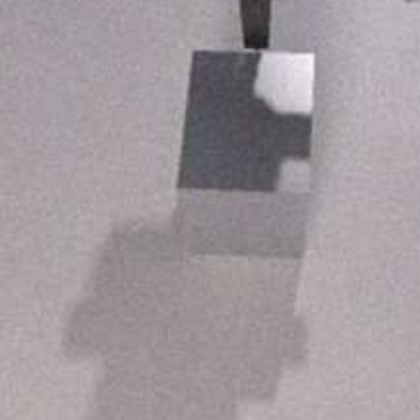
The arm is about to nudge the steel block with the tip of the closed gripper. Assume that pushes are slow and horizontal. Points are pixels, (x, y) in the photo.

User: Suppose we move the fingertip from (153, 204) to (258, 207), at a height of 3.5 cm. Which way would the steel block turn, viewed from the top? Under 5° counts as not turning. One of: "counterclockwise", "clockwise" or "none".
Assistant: counterclockwise

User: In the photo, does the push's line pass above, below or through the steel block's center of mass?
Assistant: Below it

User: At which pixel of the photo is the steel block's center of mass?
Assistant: (249, 157)

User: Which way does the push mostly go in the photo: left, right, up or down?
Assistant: right
